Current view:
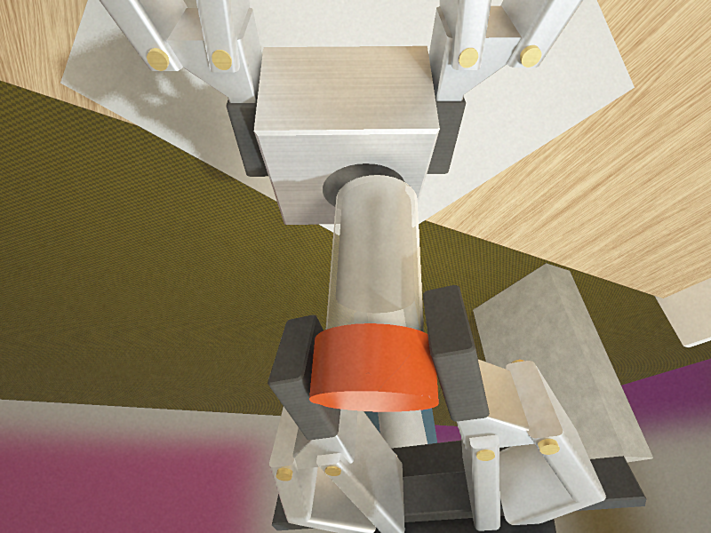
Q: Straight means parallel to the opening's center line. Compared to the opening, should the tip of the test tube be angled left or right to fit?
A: Left.

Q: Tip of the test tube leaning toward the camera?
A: No

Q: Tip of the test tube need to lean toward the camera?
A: Yes

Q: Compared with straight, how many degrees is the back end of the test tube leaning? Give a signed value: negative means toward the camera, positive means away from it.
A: -4.6°

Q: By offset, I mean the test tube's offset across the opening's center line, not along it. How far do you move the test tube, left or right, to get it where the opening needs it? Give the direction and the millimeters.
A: 3.7 mm left

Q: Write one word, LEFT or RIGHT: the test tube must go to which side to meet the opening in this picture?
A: LEFT
